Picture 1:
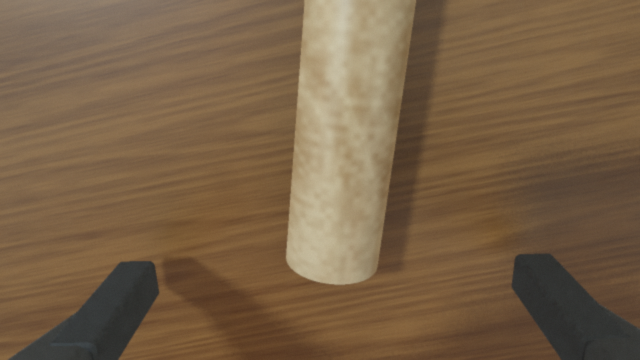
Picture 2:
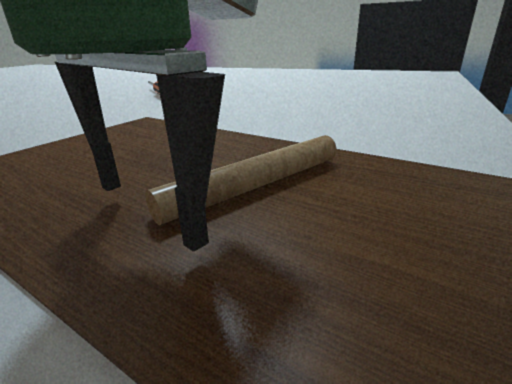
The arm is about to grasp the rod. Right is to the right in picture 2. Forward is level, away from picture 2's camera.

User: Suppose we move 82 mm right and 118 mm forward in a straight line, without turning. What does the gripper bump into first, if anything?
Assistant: The rod
